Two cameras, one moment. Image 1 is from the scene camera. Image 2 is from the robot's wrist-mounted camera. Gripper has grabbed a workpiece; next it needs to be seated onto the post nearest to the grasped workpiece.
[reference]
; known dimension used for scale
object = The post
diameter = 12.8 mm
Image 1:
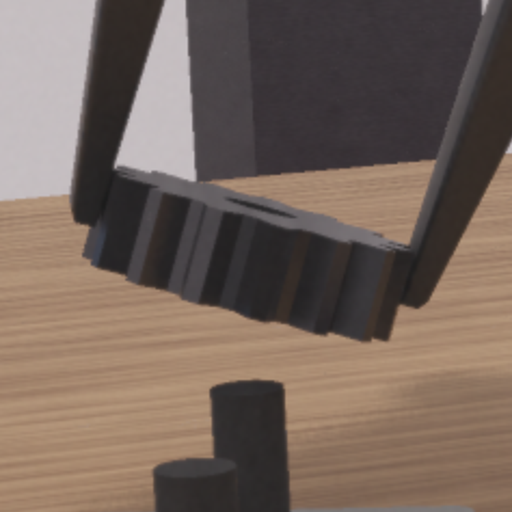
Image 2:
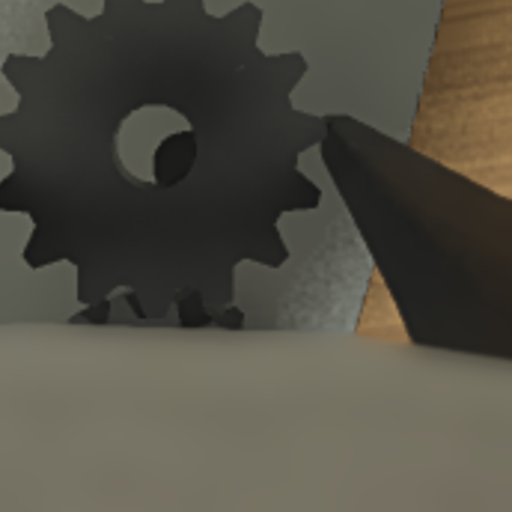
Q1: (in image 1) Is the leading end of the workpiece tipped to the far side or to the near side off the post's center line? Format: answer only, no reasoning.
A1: Near side
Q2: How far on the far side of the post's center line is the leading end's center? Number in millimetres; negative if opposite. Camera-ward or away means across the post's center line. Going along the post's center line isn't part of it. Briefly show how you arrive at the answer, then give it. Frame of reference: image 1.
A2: Image 1: leading end at (236, 297), post at (247, 387)
Image 2: leading end at (156, 143), post at (185, 166)
Let g be the gap along the axis, d the offset away from image 1's camera, and s the offset to the right in image 1
s ≈ -1.0 mm
In image 1 it looks 15.5 mm out along the axis: 0.98 g + 0.2 d = 15.5
In image 2 it looks -5.0 mm across the axis (down is positive): -0.93 d + 0.37 s = -5.0
Solving: g = 14.8 mm, d = 5.0 mm
Answer: 5.0
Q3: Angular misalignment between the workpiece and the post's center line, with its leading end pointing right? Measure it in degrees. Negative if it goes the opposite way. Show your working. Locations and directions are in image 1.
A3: Leading end at (236, 297)
10 mm back along its center line: (251, 241)
If it were straight, that would be at (233, 240)
The difference has a component of 18.4 px right
At about 5.85 px/mm, that's 18.4 / 5.85 = 3.1 mm
Its tail end leans asin(3.1 / 10) = 18° that way, so its leading end points left
Answer: -18
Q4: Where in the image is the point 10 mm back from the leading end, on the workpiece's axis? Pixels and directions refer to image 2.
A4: (155, 145)
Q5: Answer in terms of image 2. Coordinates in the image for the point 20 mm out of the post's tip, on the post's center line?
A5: (148, 176)
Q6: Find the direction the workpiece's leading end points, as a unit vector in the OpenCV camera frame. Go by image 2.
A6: [0.04, -0.01, 1.00]
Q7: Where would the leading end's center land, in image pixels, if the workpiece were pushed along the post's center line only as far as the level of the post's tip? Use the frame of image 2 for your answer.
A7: (182, 138)
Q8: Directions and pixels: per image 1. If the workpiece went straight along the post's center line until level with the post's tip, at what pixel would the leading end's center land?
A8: (241, 381)
